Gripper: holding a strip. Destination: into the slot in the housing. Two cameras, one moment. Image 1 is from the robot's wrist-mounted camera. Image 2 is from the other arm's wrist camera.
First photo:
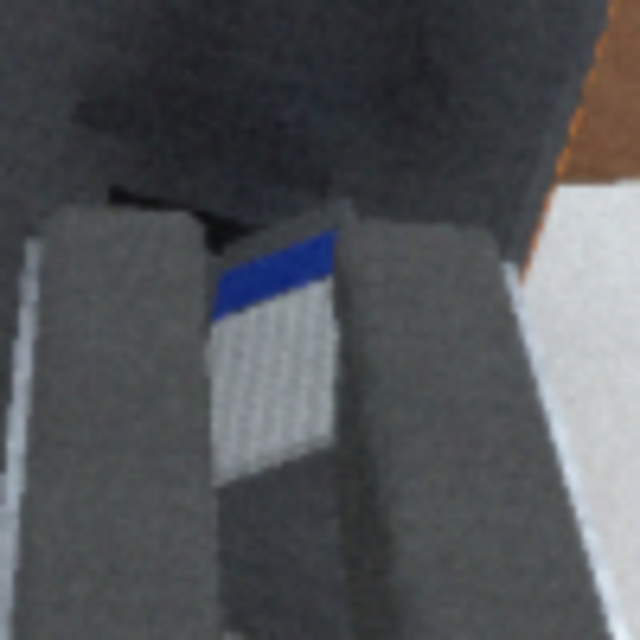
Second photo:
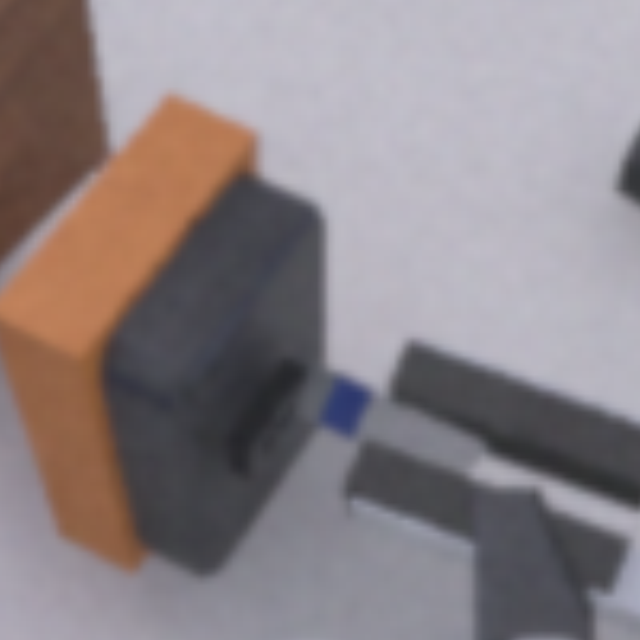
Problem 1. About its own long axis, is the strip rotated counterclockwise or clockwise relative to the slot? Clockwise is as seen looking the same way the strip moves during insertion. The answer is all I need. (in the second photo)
Counterclockwise
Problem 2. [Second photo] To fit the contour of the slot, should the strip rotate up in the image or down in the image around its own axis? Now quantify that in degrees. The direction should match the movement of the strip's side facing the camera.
Up, 41°
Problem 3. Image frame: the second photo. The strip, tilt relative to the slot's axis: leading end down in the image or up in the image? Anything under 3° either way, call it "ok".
ok
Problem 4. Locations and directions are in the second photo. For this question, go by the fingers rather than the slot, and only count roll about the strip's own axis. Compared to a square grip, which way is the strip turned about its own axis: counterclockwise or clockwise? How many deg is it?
Counterclockwise, 29°
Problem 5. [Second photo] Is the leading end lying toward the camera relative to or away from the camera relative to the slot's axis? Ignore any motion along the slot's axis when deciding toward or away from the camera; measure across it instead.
Away
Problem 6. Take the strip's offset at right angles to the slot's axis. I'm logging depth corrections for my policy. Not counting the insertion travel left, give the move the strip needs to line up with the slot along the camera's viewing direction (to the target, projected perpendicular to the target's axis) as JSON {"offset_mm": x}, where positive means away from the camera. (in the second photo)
{"offset_mm": -1}
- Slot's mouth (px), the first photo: (179, 227)
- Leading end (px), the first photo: (291, 229)
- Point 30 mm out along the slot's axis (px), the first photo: (124, 486)
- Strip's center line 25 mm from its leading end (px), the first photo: (262, 434)
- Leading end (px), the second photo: (305, 385)
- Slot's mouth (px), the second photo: (281, 425)
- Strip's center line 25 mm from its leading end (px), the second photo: (455, 461)
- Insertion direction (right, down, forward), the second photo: [-0.87, -0.44, 0.21]
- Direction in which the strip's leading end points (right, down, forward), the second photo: [-0.87, -0.45, 0.22]
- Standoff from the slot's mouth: 0 mm
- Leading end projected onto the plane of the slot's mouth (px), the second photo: (303, 385)
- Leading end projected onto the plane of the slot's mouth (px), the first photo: (291, 227)
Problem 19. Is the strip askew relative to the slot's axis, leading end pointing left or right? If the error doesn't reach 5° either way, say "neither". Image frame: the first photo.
neither
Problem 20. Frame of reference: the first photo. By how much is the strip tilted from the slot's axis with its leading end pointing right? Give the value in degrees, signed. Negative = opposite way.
+1
